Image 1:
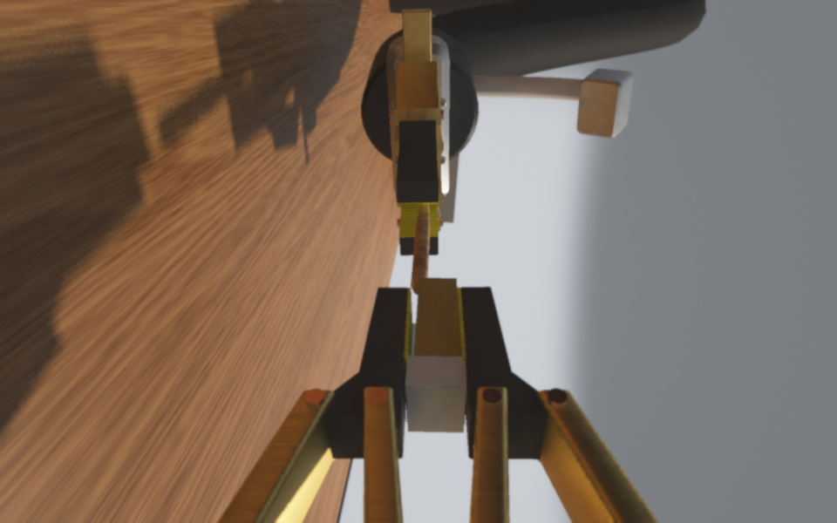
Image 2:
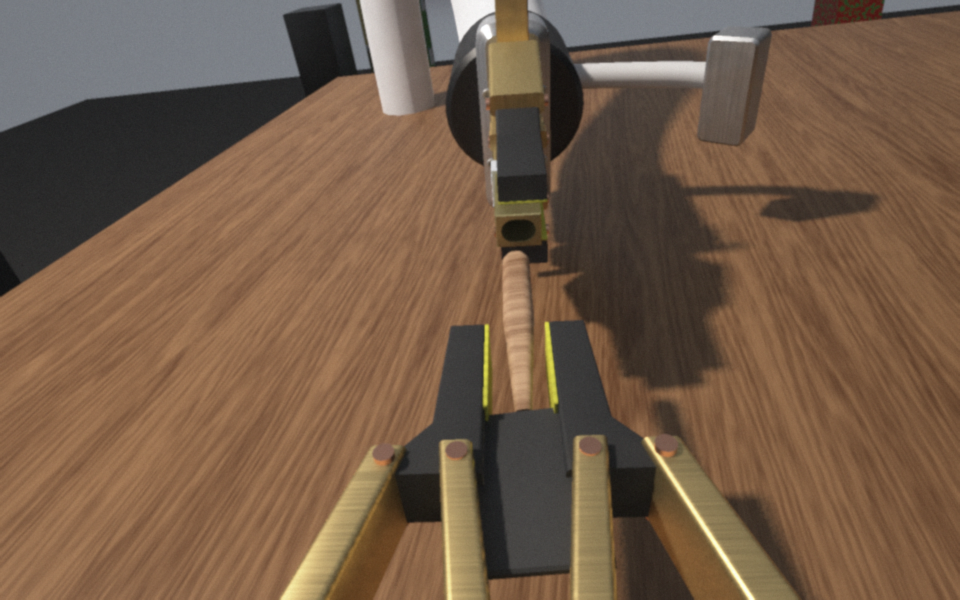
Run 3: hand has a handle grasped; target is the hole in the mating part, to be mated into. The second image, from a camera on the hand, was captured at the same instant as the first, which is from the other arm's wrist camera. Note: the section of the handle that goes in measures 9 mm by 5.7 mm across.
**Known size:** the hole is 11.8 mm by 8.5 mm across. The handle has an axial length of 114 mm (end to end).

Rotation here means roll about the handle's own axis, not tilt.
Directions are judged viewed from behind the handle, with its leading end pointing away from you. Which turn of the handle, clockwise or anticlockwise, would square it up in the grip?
clockwise
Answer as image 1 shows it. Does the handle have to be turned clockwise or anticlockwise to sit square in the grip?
anticlockwise
